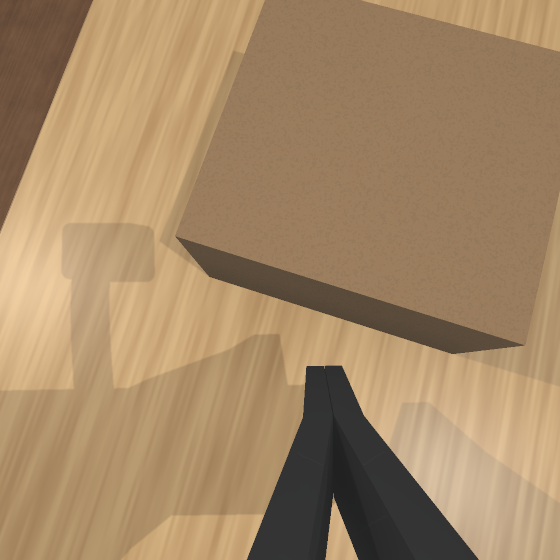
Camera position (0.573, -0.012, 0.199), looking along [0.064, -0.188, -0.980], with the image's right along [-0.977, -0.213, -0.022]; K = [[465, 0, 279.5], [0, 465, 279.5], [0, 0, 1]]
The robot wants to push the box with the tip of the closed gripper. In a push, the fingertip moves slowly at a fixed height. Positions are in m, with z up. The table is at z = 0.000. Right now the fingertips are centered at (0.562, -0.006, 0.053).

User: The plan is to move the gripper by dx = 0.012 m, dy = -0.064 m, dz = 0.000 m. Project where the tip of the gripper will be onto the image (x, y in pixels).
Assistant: (325, 198)

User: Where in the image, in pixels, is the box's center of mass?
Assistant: (371, 183)

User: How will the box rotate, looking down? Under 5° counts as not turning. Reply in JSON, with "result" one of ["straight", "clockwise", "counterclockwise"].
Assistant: {"result": "clockwise"}
